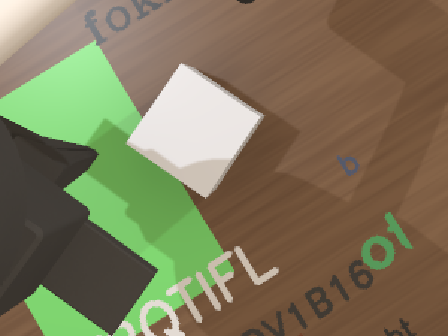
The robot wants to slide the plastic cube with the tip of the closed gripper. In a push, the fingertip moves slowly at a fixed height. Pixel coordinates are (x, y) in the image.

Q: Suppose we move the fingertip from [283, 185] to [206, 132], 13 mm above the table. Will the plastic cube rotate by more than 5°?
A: No.
